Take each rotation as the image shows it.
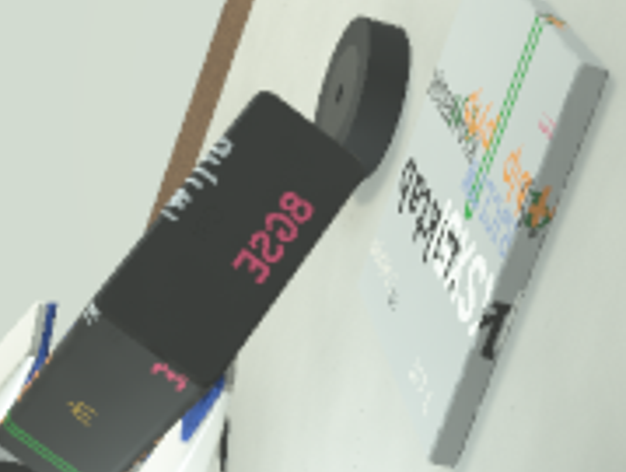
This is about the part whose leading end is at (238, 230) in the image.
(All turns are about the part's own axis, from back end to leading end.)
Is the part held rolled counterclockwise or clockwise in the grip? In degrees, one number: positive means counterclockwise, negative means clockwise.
-26
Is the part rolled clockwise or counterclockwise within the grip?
Clockwise
